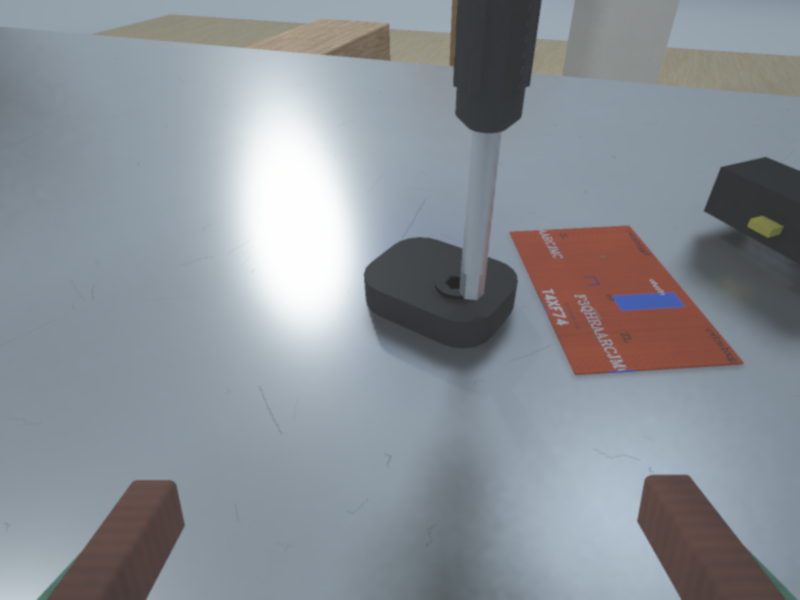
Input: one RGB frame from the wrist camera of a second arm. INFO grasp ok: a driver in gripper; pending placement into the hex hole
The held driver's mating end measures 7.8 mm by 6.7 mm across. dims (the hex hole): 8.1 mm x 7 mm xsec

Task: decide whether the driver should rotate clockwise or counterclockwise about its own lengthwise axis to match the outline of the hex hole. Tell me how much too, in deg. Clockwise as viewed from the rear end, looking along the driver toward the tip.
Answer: Counterclockwise, 5°
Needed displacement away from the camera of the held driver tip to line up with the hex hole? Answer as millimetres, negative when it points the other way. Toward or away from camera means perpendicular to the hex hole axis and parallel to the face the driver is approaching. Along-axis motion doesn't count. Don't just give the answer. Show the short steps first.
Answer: Tip at (471, 294), hex hole at (457, 282)
Gap along the axis ≈ 3.4 mm
Pushed straight in, it lands at (470, 302)
Its miss has a component of 18.8 px towards the camera
Scale that way ≈ 1.8 px/mm
Offset = 18.8 / 1.8 = 10.4 mm
=> 10.4
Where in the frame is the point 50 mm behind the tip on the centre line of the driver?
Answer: (485, 144)
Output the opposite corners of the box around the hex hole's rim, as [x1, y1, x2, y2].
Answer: [446, 276, 468, 288]
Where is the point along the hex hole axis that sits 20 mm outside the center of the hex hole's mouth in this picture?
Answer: (460, 232)
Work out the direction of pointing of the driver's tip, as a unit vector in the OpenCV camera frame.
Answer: [0.01, 0.78, 0.63]
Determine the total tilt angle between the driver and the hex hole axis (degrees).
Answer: 1°
